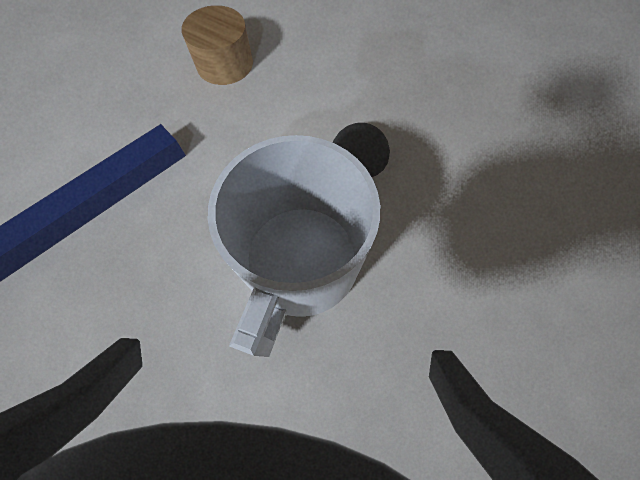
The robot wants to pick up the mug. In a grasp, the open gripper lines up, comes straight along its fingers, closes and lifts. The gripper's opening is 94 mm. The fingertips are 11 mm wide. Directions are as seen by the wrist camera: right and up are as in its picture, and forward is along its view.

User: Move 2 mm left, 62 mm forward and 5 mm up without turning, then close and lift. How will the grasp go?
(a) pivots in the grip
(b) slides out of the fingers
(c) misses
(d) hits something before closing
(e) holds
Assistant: e

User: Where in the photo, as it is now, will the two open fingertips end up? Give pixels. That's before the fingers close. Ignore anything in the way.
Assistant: [203, 302] and [385, 309]

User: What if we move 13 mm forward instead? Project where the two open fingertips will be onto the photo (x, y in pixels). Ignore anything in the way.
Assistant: [161, 342] and [417, 352]

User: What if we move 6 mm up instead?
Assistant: [141, 335] and [430, 346]

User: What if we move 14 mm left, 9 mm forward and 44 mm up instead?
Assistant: [115, 220] and [381, 230]

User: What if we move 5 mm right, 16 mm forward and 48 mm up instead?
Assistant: [178, 210] and [429, 220]

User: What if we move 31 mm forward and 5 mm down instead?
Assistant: [182, 338] and [404, 346]

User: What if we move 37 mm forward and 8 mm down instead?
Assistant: [188, 343] and [401, 351]

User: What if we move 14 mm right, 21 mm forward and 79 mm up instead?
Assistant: [207, 133] and [448, 141]
